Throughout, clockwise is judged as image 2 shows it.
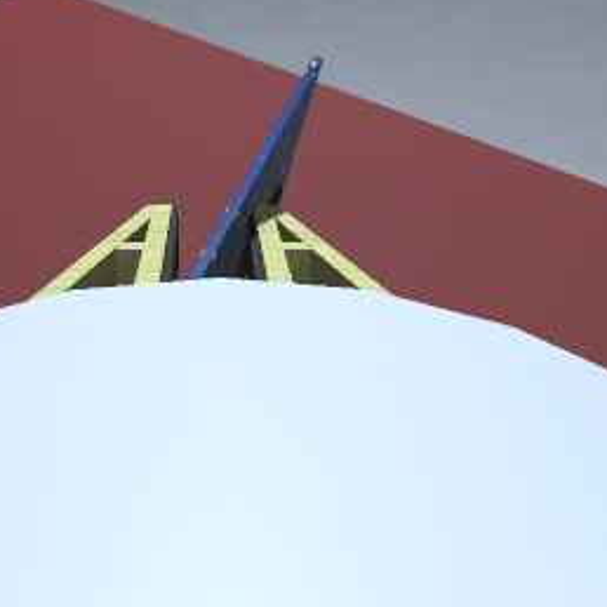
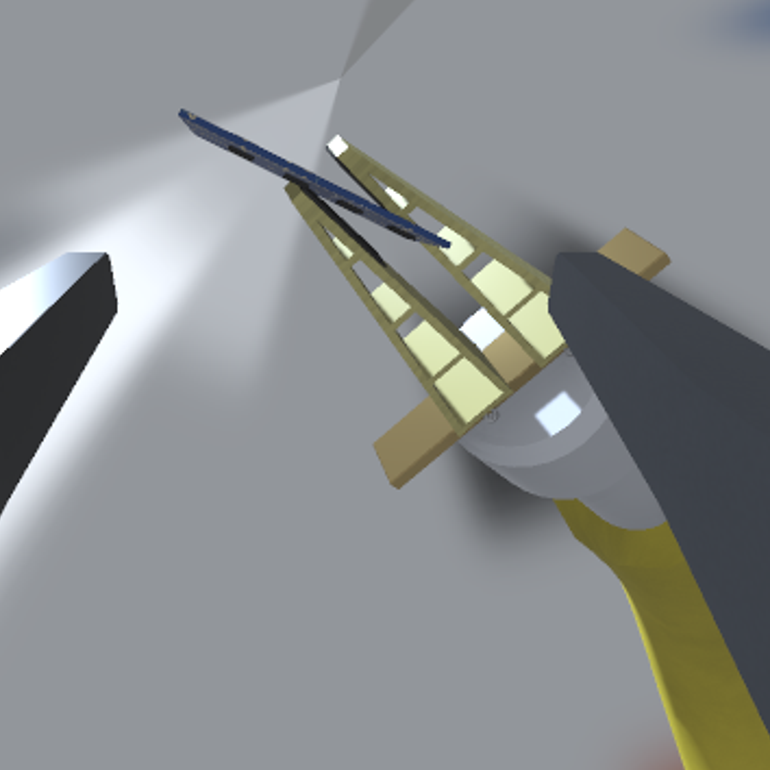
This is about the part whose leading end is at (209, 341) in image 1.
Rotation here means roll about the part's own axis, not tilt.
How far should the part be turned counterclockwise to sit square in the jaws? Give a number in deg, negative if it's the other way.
-20

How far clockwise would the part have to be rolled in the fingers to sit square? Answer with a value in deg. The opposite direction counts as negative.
20
